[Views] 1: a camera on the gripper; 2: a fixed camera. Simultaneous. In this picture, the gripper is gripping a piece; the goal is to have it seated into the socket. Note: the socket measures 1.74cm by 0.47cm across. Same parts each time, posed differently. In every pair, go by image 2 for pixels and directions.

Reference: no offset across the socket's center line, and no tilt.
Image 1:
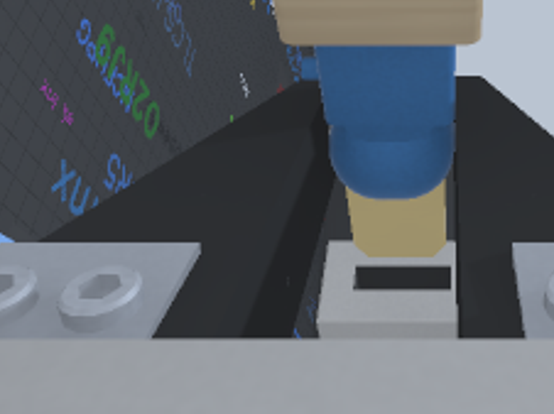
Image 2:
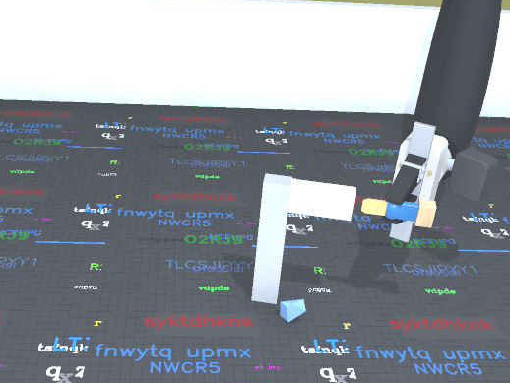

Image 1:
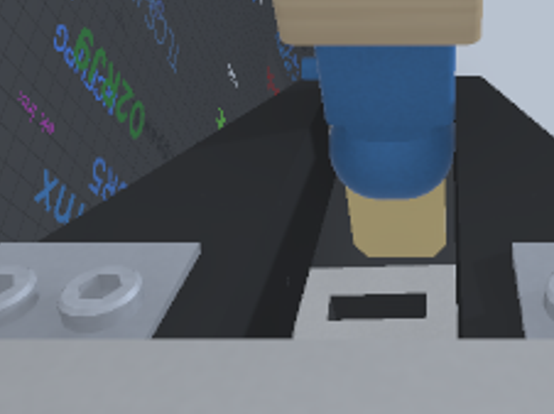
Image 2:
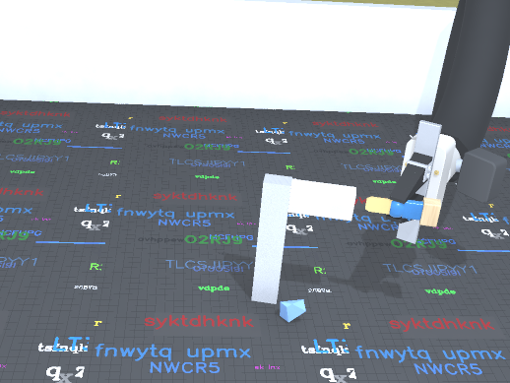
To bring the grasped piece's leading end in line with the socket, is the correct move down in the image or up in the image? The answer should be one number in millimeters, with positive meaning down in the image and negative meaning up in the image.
2.1
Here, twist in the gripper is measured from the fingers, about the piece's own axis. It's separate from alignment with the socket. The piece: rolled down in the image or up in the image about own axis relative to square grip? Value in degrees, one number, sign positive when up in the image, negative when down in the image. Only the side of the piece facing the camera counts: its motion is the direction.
0
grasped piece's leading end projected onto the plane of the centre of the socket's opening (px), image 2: [354, 201]

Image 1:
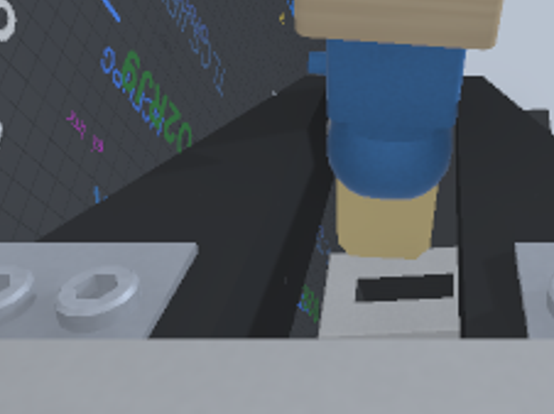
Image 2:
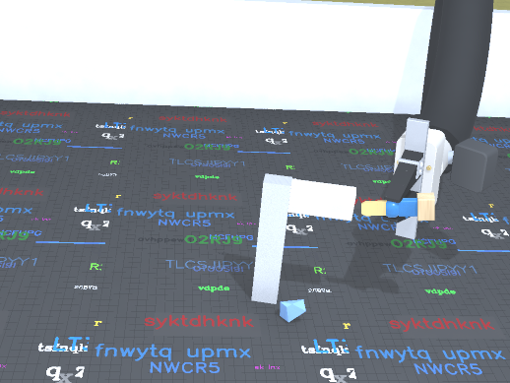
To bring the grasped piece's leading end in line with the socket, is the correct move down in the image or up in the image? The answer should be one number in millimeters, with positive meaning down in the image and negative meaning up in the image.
-3.5
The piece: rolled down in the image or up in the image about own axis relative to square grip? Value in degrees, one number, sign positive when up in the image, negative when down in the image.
0
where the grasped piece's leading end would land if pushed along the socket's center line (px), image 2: [353, 207]
